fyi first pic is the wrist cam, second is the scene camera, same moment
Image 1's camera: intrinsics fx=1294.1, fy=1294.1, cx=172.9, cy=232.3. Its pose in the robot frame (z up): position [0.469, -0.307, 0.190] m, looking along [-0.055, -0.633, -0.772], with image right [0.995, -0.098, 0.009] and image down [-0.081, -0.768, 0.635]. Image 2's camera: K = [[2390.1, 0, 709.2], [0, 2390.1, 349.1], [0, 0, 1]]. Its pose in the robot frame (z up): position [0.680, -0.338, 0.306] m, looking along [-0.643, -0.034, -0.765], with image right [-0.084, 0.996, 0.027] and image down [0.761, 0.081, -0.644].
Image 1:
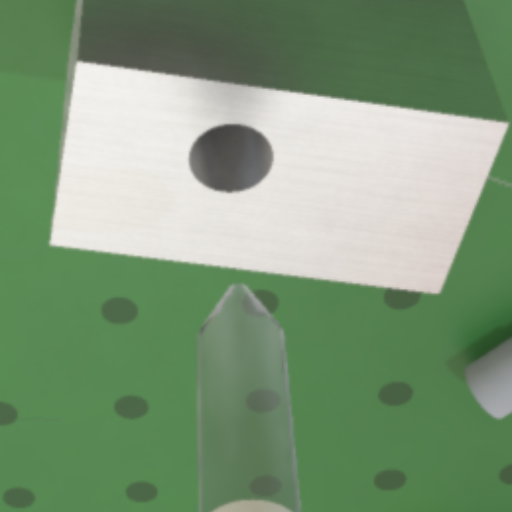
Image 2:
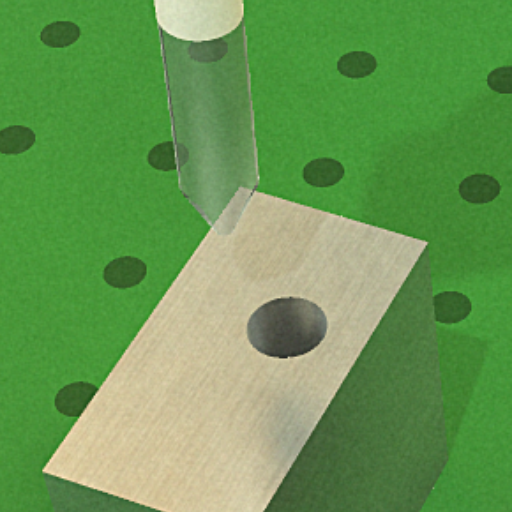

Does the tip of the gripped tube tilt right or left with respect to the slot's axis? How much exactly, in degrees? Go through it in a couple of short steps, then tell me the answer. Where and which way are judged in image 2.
Tip at [224, 228]
30 mm back along its center line: [205, 62]
If it were straight, that would be at [193, 63]
The difference has a component of 12.4 px right
At about 8.21 px/mm, that's 12.4 / 8.21 = 1.5 mm
Its back end leans asin(1.5 / 30) = 3° that way, so its tip points left
So: left, 3°
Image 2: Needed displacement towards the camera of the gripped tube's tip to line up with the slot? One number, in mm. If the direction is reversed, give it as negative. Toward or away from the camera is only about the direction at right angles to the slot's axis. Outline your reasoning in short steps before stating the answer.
Image 2: tip at [224, 228], slot at [287, 327]
Image 1: tip at [238, 291], slot at [231, 158]
Let g be the gap along the axis, d the offset away from image 2's camera, and s the offset to the right in image 2
s ≈ -5.9 mm
In image 2 it looks 14.3 mm out along the axis: 0.66 g + 0.75 d + 0.01 s = 14.3
In image 1 it looks -0.3 mm across the axis (right is positive): -0.94 d - 0.34 s = -0.3
Solving: g = 19.0 mm, d = 2.5 mm
So: 2.5
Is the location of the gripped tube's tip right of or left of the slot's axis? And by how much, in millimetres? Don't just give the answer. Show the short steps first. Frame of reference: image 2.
Tip at [224, 228], slot at [287, 327]
Gap along the axis ≈ 19.0 mm
Pushed straight in, it lands at [242, 321]
Its miss has a component of 43.3 px left
Scale that way ≈ 7.28 px/mm
Offset = 43.3 / 7.28 = 5.9 mm
So: left, 5.9 mm
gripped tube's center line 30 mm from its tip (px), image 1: [247, 472]
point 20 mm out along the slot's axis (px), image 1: [238, 257]
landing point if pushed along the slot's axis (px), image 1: [231, 197]
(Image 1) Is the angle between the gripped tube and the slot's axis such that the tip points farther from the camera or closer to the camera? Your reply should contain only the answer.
farther
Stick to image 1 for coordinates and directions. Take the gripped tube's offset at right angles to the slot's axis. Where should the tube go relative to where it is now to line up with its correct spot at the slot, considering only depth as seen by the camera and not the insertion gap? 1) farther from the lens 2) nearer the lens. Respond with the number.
2
